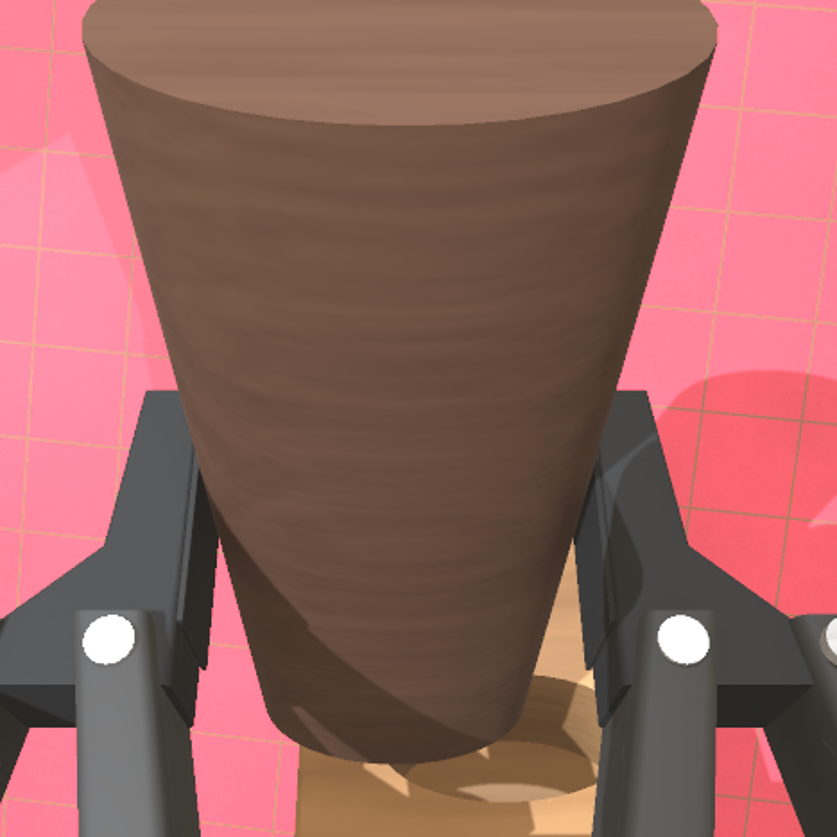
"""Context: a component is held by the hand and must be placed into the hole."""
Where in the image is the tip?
(394, 701)

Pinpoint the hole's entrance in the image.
(506, 735)

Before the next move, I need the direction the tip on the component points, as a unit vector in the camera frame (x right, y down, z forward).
[0.00, 0.55, 0.83]

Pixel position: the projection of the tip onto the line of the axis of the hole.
(506, 715)

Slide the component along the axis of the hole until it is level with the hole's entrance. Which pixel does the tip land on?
(399, 721)

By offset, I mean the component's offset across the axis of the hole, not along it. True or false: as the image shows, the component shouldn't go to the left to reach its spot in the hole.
True

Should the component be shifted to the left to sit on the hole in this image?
No

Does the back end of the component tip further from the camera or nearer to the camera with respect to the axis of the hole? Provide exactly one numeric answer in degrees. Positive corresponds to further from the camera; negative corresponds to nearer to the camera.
0

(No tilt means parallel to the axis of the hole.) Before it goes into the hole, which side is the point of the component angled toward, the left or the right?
It's angled toward the left.

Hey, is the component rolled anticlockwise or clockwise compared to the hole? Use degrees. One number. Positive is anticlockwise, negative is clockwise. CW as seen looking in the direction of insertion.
0

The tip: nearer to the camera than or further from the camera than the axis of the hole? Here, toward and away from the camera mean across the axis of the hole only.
further
